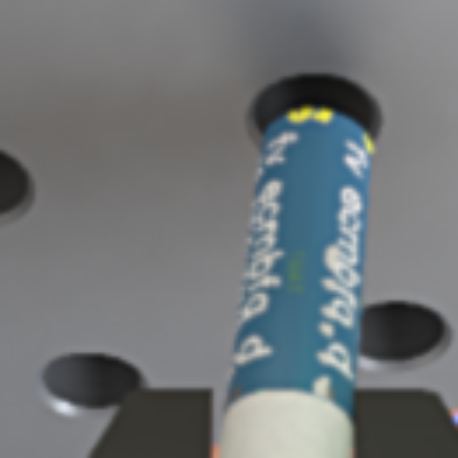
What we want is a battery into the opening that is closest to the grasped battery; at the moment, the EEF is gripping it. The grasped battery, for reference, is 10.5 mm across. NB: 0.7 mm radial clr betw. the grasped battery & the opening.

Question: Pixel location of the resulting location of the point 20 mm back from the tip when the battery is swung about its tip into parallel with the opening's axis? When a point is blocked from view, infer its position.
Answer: (321, 315)
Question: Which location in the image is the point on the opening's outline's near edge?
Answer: (313, 78)
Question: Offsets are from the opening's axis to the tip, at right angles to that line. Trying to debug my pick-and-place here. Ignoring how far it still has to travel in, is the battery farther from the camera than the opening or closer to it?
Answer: Closer
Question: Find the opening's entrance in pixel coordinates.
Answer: (313, 121)
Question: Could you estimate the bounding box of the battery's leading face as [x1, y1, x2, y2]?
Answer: [265, 108, 369, 181]
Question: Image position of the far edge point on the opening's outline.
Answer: (314, 162)
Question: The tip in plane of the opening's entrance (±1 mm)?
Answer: No
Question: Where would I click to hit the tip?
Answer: (317, 145)
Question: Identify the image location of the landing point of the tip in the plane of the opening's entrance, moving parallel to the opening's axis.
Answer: (316, 109)
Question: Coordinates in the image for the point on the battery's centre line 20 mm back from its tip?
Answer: (299, 314)
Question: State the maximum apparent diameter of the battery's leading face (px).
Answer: 105 px
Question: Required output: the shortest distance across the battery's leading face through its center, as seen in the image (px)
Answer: 72 px
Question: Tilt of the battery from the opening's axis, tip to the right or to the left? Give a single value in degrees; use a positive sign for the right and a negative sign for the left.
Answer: 5
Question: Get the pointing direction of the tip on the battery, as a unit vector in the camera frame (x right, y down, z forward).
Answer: [0.09, -0.66, 0.74]
